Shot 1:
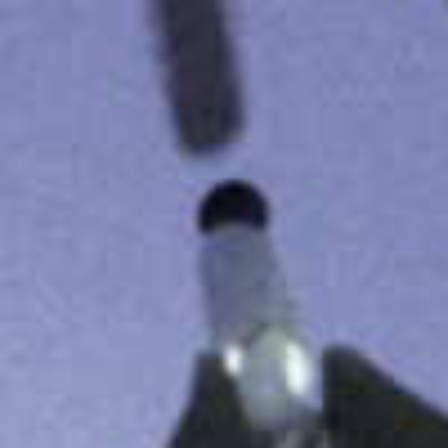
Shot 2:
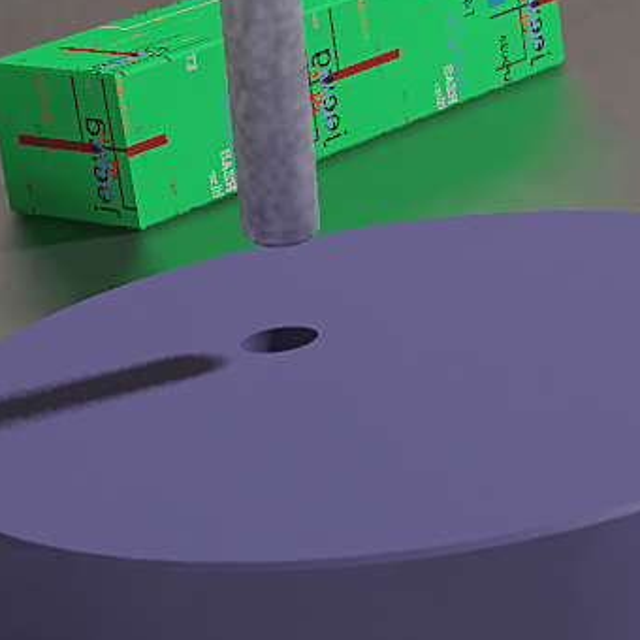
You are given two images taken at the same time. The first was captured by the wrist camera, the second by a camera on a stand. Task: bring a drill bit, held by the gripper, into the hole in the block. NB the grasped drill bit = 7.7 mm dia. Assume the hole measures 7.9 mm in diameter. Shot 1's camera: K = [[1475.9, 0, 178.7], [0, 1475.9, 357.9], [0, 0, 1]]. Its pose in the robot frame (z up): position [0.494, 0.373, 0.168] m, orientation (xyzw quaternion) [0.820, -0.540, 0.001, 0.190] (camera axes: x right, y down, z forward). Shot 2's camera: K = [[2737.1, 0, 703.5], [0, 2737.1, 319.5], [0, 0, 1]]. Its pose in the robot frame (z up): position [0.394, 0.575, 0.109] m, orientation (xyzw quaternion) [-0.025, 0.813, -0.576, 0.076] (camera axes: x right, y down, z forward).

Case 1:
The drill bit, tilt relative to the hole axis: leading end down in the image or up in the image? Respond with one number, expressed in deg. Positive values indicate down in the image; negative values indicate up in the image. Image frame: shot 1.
-2

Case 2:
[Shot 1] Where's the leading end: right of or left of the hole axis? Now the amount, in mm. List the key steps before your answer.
Leading end at (235, 259), hole at (233, 216)
Gap along the axis ≈ 11.6 mm
Pushed straight in, it lands at (208, 231)
Its miss has a component of 25.2 px left
Scale that way ≈ 9.4 px/mm
Offset = 25.2 / 9.4 = 2.7 mm
=> 2.7 mm left

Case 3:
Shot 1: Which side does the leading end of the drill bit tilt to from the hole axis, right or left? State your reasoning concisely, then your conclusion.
Leading end at (235, 259)
30 mm back along its center line: (264, 371)
If it were straight, that would be at (329, 355)
The difference has a component of 62.7 px left
At about 12.46 px/mm, that's 62.7 / 12.46 = 5.0 mm
Its tail end leans asin(5.0 / 30) = 10° that way, so its leading end points right
=> right

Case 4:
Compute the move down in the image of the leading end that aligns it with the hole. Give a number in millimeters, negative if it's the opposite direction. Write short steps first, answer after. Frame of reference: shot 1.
Leading end at (235, 259), hole at (233, 216)
Gap along the axis ≈ 11.6 mm
Pushed straight in, it lands at (208, 231)
Its miss has a component of 14.1 px down in the image
Scale that way ≈ 9.43 px/mm
Offset = 14.1 / 9.43 = 1.5 mm
=> -1.5
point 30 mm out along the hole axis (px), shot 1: (318, 294)
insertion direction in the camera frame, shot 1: [-0.21, -0.31, 0.93]
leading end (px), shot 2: (281, 234)
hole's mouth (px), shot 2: (279, 339)
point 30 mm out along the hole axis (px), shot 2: (233, 48)
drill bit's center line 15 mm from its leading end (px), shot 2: (268, 92)
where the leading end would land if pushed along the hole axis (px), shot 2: (298, 344)

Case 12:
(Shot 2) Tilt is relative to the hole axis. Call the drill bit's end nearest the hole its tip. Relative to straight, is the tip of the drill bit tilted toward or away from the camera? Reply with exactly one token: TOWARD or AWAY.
AWAY

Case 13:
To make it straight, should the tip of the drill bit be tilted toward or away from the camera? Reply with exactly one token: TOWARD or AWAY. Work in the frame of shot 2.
TOWARD
